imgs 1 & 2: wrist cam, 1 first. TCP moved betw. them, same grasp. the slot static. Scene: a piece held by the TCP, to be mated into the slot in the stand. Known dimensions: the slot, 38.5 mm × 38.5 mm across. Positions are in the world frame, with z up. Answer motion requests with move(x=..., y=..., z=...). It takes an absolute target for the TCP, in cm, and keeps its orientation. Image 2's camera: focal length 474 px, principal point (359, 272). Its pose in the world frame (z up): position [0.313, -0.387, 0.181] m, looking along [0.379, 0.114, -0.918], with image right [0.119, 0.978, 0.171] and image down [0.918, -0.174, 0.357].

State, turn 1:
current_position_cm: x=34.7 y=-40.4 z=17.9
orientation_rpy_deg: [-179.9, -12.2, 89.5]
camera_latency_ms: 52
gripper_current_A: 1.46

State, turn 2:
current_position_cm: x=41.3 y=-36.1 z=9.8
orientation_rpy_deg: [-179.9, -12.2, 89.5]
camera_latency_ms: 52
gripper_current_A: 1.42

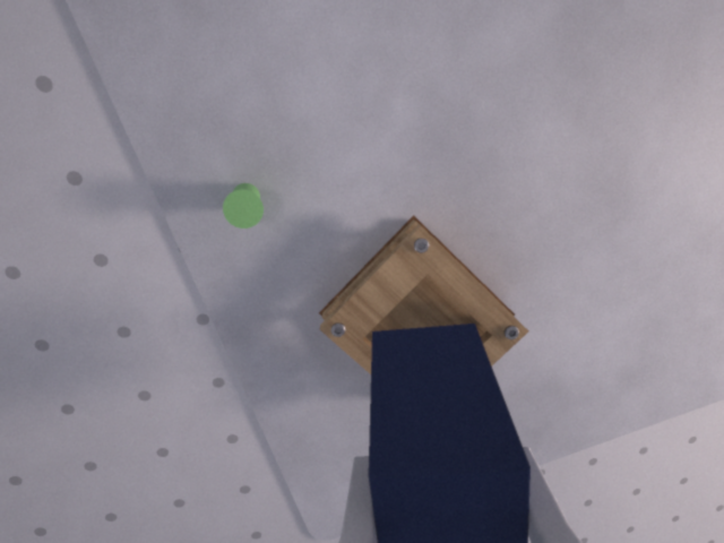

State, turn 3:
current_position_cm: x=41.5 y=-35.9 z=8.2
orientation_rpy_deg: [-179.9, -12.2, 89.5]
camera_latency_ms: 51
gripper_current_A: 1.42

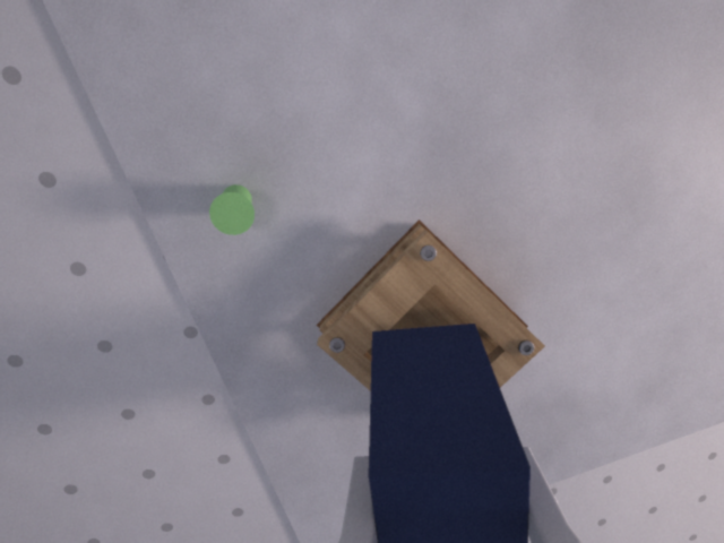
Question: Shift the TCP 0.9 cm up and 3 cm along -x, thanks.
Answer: move(x=38.5, y=-35.9, z=9.1)
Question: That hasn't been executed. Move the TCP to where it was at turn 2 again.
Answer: move(x=41.3, y=-36.1, z=9.8)
